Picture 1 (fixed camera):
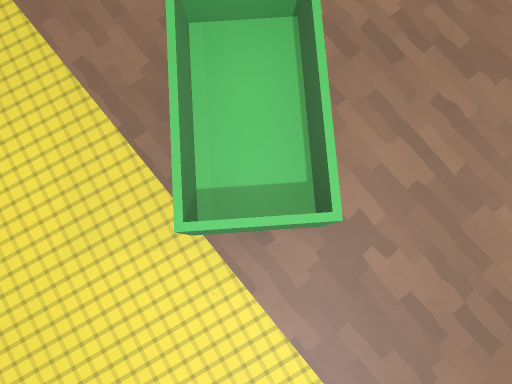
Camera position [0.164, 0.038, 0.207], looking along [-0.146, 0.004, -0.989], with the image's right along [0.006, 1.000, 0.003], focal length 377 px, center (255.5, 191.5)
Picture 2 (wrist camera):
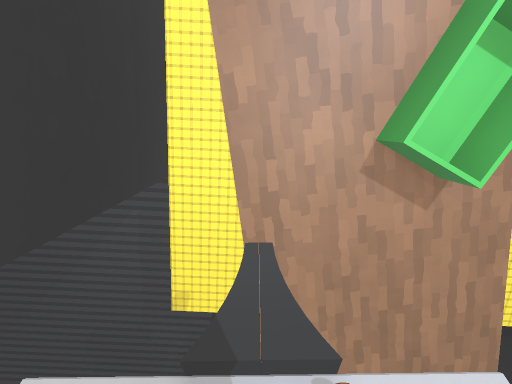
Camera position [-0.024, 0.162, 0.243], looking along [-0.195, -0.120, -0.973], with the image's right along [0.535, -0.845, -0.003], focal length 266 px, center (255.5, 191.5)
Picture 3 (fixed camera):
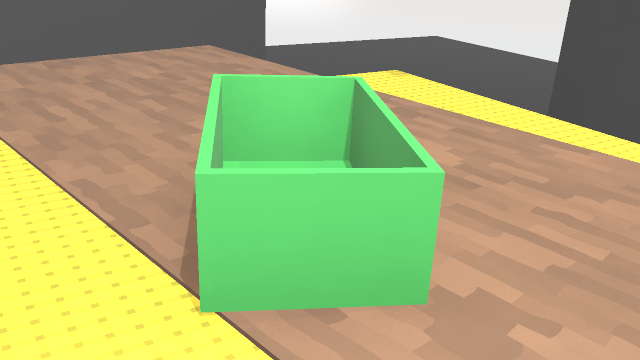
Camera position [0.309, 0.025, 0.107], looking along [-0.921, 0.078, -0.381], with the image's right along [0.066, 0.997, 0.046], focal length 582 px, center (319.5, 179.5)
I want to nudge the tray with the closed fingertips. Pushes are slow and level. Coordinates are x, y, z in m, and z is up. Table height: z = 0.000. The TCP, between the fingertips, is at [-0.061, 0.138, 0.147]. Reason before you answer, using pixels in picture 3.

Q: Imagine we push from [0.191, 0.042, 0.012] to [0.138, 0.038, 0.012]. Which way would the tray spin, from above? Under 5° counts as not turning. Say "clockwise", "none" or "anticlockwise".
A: Center of mass: [299, 179]
Path: [337, 352] to [312, 248]
The line of the push goes through the center of mass.
That leaves almost no lever to turn it.
Answer: none
